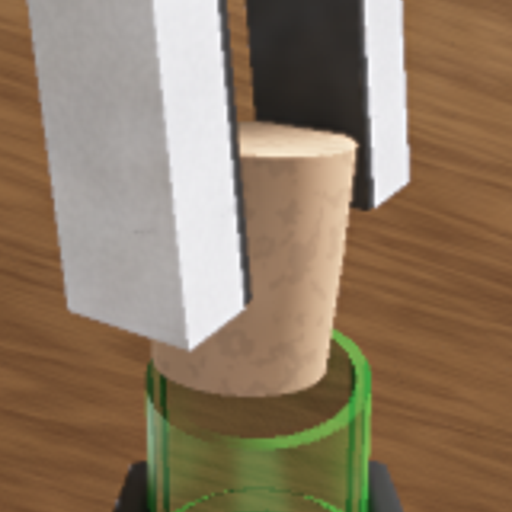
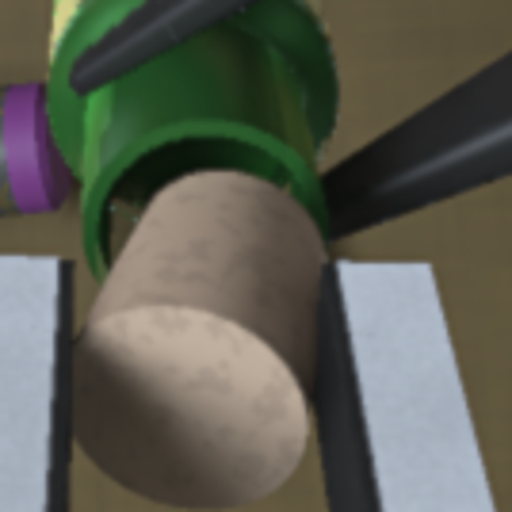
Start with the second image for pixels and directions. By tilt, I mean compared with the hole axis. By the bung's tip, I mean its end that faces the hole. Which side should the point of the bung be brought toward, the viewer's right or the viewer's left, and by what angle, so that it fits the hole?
The viewer's left, 14°
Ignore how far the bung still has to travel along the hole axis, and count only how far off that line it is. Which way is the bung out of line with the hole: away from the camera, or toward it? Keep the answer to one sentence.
It is out of line away from the camera.
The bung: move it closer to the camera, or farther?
Closer
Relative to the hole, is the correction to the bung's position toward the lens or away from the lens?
Toward the lens
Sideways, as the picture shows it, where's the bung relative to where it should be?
Too far right
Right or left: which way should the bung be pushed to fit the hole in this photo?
It should be pushed to the left.
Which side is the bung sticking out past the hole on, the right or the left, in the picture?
right
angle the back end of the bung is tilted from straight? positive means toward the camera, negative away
-3°
